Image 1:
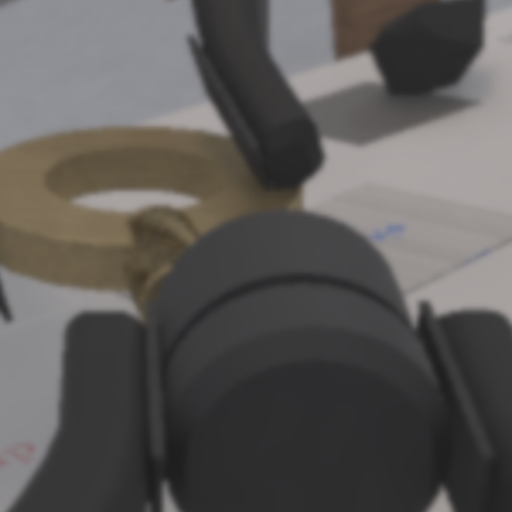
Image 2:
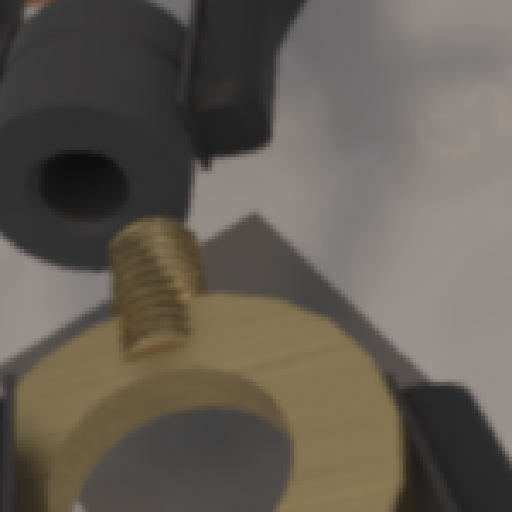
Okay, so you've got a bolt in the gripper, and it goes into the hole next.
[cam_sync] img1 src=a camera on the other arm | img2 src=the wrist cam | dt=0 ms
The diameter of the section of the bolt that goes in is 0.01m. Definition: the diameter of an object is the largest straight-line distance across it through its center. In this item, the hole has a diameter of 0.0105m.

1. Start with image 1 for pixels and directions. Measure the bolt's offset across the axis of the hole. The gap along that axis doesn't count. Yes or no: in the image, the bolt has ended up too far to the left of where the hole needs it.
Yes

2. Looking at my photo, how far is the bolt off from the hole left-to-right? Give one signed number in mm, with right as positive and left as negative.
-8.9 mm

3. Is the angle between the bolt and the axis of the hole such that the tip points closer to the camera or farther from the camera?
Closer

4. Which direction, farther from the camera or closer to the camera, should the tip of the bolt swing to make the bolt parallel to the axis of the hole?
Farther

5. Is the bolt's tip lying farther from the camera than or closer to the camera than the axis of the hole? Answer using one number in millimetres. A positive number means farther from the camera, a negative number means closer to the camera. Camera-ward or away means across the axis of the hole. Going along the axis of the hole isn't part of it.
+1.5

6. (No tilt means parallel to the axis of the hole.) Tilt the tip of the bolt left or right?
Left

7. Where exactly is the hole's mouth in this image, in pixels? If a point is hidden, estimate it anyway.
(278, 321)

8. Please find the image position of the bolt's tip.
(186, 306)

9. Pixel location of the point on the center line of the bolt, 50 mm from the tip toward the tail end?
(111, 149)

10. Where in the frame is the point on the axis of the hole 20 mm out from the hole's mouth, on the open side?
(259, 231)

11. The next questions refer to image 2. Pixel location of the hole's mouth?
(81, 193)

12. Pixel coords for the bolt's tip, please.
(155, 251)

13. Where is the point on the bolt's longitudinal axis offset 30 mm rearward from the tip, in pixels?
(177, 482)

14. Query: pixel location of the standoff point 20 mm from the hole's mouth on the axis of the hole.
(53, 323)

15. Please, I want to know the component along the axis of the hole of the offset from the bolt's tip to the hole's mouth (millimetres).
8.4 mm

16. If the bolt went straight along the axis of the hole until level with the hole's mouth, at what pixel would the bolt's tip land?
(163, 199)

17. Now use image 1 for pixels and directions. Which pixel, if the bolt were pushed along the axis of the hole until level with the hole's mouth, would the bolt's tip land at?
(190, 347)

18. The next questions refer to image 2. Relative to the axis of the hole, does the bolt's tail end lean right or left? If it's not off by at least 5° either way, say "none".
Right

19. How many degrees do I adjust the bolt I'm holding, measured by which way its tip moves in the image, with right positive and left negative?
10°

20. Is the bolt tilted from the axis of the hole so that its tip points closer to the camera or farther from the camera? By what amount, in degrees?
Farther, 1°
